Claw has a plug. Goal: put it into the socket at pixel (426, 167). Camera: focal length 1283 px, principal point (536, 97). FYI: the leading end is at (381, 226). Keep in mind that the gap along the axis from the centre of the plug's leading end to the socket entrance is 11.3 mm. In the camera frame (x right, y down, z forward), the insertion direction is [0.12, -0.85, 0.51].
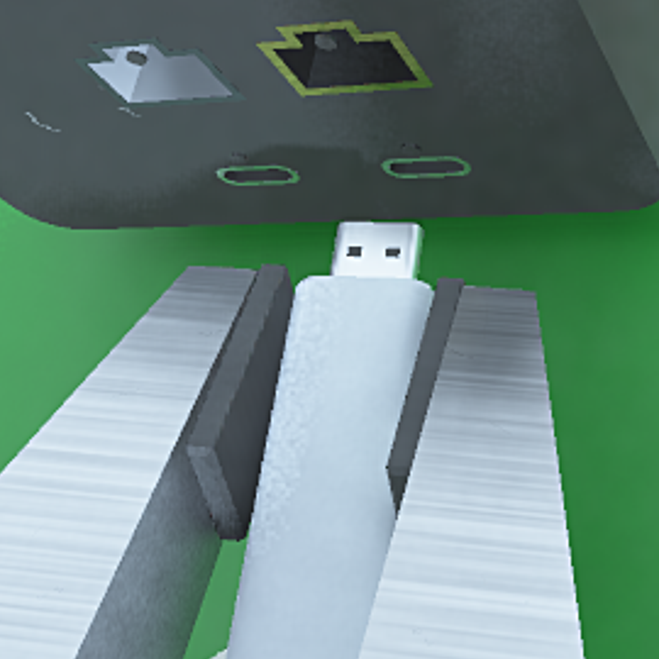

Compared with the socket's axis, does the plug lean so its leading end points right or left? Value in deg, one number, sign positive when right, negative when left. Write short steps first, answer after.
Leading end at (381, 226)
30 mm back along its center line: (330, 549)
If it were straight, that would be at (315, 549)
The difference has a component of 15.3 px right
At about 12.04 px/mm, that's 15.3 / 12.04 = 1.3 mm
Its rear end leans asin(1.3 / 30) = 2° that way, so its leading end points left
Answer: -2

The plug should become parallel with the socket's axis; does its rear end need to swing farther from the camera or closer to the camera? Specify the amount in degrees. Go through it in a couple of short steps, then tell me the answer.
If it were straight, the plug would be seen about 66° from end-on
It's seen about 64° from end-on
Its rear end leans 66 - 64 = 2° closer to the camera, so its leading end points farther from the camera
Answer: 2 deg farther

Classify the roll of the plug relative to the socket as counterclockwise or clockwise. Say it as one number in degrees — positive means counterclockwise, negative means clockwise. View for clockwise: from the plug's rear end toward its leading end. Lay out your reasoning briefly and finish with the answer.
Across its leading end, its midline runs from (339, 225) to (423, 227)
Matched to the socket, that would run from (342, 229) to (420, 223)
So it's rolled about 13° clockwise
Answer: -13

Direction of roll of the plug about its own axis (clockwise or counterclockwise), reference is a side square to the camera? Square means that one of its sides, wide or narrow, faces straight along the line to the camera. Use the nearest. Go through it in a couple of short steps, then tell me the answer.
Across its leading end, its midline runs from (339, 225) to (423, 227)
Square to the camera, that would run from (338, 220) to (423, 232)
So it's rolled about 15° counterclockwise
Answer: Counterclockwise

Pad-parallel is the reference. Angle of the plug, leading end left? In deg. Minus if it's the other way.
3

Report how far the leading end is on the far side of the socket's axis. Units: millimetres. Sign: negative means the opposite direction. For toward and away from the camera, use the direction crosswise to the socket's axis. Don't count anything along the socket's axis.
-8.2

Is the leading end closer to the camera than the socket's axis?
Yes

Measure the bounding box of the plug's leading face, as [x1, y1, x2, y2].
[338, 219, 423, 233]

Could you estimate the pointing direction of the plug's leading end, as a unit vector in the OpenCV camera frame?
[0.08, -0.84, 0.53]

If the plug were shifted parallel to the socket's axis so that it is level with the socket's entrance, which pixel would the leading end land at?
(402, 124)
